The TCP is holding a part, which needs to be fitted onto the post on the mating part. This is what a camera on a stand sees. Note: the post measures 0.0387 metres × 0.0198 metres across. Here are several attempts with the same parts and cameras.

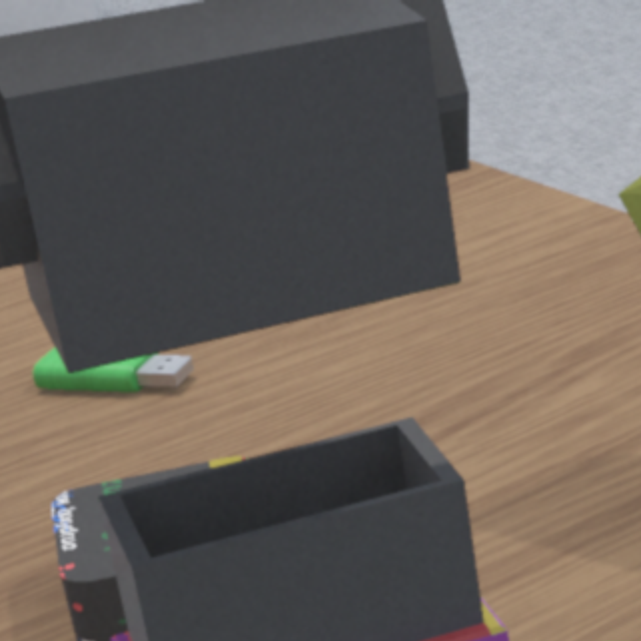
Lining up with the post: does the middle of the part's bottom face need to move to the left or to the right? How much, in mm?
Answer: 0.0 mm

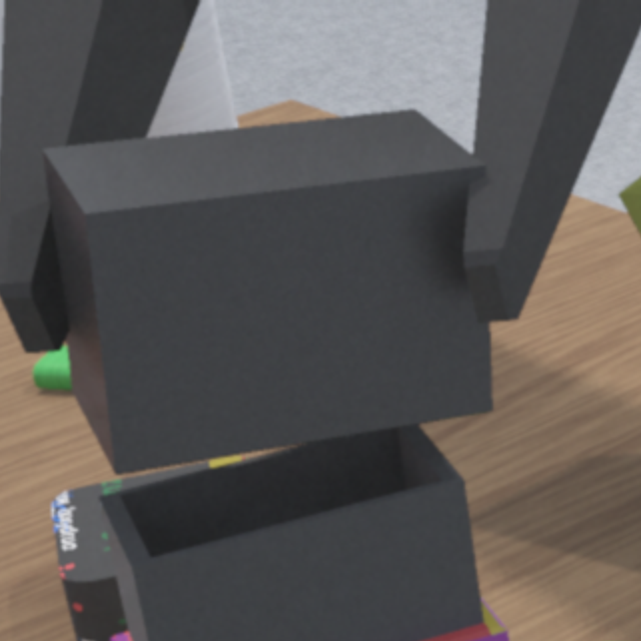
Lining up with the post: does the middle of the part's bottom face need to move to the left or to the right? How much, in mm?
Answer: 1.9 mm left

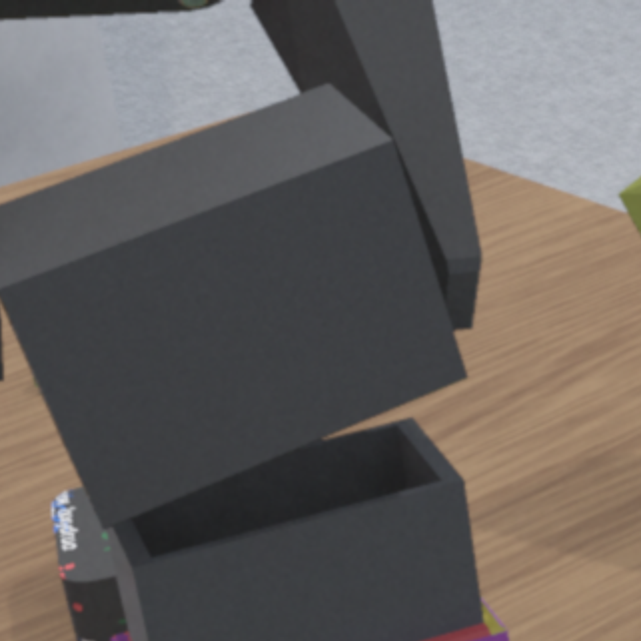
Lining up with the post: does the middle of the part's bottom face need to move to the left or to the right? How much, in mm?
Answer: 0.4 mm right

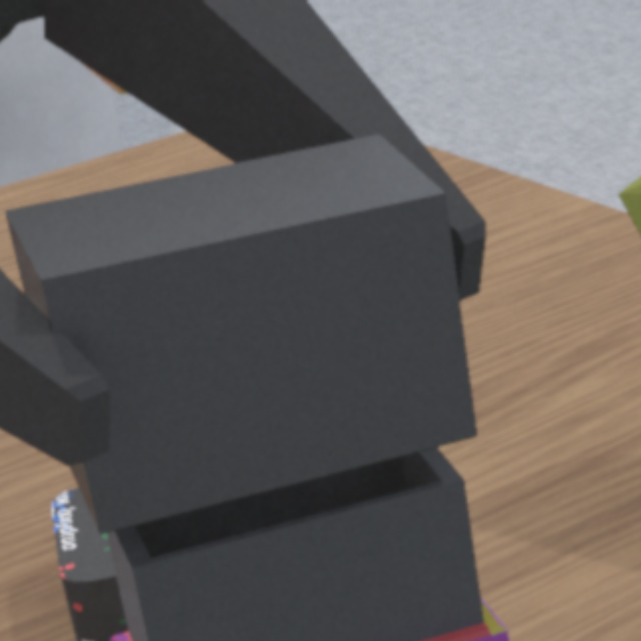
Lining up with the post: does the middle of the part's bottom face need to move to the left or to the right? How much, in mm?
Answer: 0.5 mm right

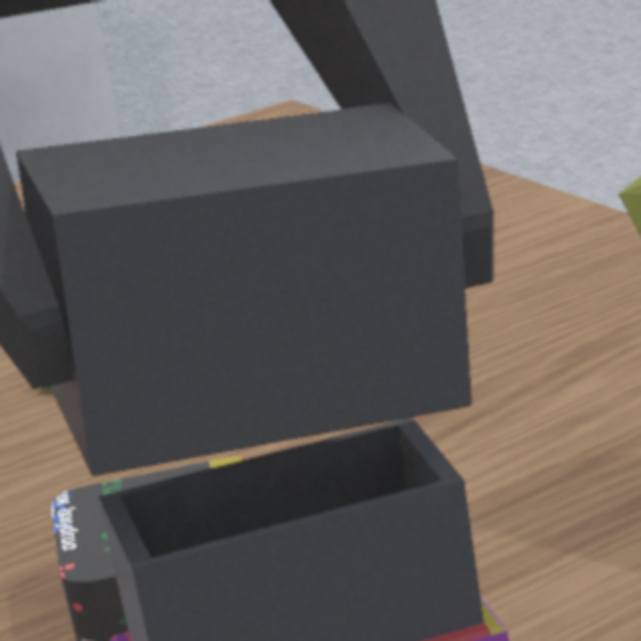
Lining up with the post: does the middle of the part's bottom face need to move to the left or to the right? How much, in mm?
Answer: 0.3 mm right

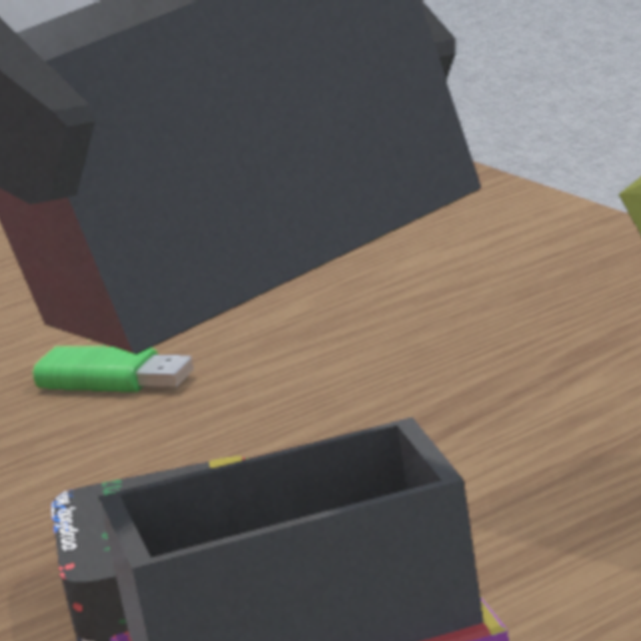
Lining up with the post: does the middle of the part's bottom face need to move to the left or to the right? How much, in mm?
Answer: 2.9 mm left

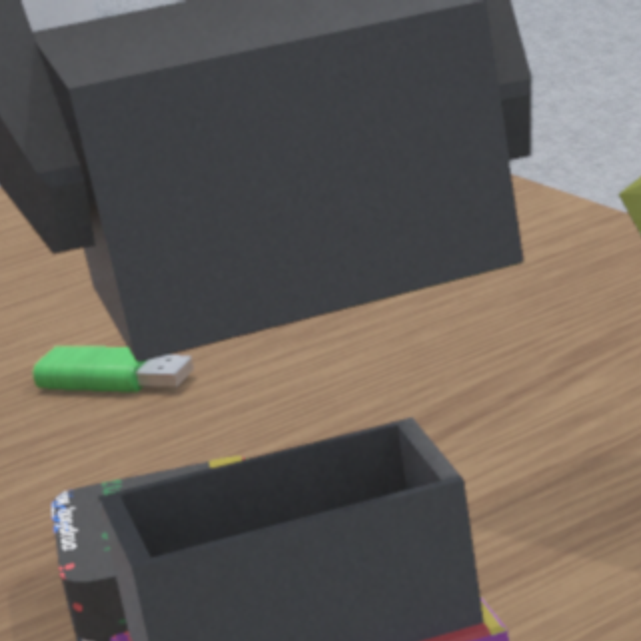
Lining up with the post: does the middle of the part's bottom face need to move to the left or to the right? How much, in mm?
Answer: 7.1 mm left

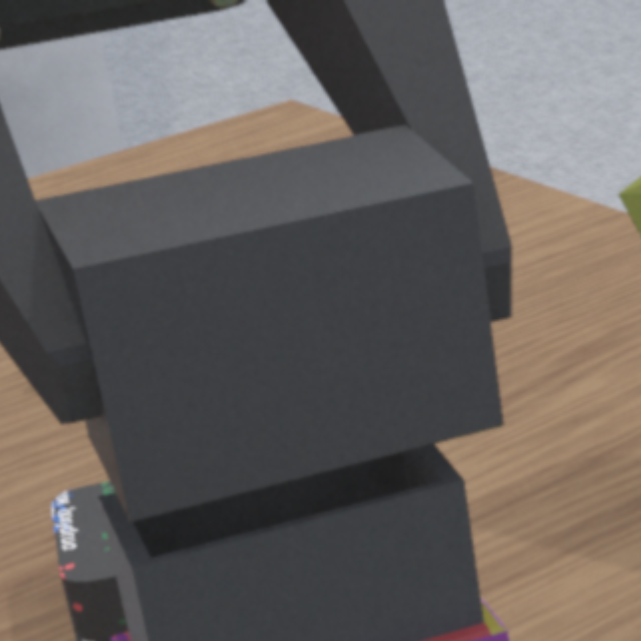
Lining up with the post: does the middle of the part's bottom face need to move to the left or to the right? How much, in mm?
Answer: 2.8 mm left
